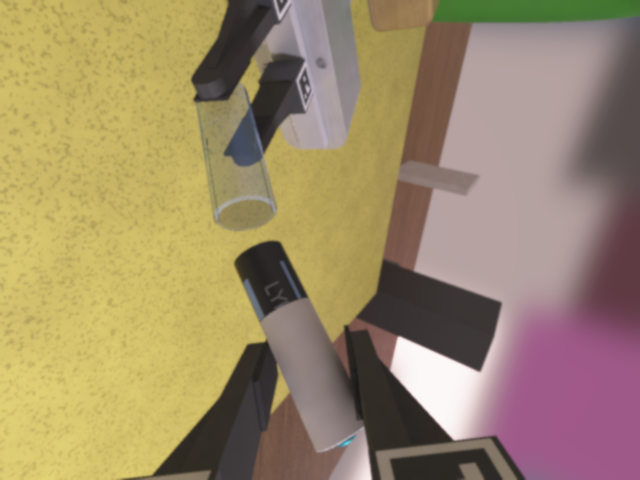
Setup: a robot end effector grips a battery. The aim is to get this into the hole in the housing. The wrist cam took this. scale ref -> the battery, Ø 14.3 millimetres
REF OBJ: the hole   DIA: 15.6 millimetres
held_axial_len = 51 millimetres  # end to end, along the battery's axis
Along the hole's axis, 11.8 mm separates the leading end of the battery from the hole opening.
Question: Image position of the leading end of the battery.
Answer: (257, 253)

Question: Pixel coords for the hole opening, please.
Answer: (246, 215)

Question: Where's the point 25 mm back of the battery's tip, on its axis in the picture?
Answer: (297, 336)

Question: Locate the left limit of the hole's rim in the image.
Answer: (218, 220)

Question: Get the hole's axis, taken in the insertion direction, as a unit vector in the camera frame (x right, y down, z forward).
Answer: [-0.27, -0.86, 0.44]

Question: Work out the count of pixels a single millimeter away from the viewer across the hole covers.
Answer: 1.8

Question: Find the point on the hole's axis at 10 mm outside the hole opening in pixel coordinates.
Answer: (252, 245)

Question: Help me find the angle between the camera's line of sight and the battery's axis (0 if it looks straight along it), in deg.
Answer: 68°

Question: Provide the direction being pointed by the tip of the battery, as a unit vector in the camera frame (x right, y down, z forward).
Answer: [-0.46, -0.82, 0.34]

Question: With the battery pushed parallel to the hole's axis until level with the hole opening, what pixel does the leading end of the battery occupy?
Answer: (250, 218)

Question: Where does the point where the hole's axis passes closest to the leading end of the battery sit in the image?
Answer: (253, 251)

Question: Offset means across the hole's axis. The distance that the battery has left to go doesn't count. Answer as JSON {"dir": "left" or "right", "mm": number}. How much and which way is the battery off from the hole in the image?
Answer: {"dir": "right", "mm": 1}

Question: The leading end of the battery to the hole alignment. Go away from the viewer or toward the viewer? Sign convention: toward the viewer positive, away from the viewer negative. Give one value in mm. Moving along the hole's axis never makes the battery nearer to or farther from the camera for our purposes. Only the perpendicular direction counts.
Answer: +2

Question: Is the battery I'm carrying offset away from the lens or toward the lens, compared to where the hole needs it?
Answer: It's offset away from the lens.

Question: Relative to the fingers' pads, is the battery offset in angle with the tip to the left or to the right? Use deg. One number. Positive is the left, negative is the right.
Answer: +21

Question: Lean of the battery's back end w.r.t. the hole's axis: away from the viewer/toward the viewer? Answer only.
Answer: Away

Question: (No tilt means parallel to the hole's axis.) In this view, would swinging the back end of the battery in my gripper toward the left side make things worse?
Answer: No

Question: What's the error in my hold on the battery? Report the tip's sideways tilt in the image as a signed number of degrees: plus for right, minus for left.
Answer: -12°

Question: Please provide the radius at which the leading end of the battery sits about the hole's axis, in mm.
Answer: 2 mm
